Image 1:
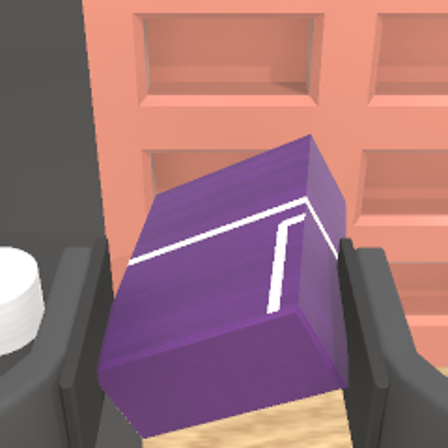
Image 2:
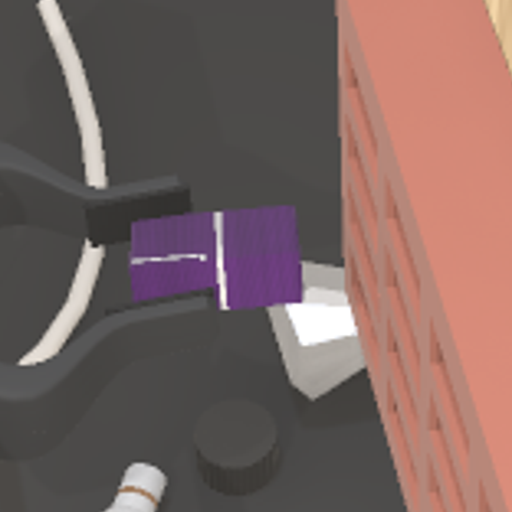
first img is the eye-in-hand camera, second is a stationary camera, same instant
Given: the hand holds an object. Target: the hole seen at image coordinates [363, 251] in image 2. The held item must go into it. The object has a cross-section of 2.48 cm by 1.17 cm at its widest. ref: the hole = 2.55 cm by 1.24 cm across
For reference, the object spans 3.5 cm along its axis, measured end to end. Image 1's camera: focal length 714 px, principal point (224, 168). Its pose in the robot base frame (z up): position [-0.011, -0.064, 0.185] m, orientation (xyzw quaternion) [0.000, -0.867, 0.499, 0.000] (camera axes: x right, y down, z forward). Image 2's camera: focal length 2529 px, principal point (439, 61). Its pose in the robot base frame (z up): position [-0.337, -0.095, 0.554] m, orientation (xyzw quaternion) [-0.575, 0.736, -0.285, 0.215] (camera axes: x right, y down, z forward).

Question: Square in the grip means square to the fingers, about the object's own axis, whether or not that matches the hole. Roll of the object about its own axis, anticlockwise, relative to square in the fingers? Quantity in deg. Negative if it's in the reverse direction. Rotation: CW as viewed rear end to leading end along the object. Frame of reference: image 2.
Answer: 28.2
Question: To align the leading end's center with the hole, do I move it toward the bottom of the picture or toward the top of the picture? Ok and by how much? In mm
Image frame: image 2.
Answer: 2.2 mm down
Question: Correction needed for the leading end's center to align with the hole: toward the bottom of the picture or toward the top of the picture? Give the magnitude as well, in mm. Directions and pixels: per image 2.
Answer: 2.2 mm down
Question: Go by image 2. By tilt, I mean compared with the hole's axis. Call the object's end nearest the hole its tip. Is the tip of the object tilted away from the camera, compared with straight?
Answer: No
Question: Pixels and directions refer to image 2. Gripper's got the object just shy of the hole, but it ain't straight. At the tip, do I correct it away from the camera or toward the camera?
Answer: Away
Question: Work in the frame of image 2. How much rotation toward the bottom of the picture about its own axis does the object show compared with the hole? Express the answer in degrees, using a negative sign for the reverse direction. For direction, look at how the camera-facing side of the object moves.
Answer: -28.2
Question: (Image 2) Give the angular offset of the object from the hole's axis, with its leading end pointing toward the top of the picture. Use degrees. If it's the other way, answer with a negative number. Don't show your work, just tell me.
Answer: -5.8
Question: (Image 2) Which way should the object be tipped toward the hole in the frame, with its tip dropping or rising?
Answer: rising
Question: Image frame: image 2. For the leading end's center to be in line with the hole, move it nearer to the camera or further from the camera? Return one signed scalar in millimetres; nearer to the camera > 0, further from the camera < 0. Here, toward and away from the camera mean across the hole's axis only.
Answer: -8.0
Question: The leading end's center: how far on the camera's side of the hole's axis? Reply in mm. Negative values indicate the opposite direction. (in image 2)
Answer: 8.0
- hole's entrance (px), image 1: (227, 189)
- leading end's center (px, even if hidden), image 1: (249, 196)
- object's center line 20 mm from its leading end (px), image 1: (231, 286)
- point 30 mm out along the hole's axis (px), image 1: (228, 309)
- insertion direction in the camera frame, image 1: [0.00, -0.50, 0.86]
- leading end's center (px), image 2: (299, 252)
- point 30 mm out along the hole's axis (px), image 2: (225, 277)
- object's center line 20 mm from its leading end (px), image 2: (204, 261)
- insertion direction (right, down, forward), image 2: [0.97, -0.18, 0.17]
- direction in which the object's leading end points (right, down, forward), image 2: [0.99, -0.08, 0.07]
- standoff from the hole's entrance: 14.4 mm
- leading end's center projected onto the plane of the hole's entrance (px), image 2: (366, 240)
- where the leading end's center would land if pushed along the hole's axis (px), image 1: (246, 148)
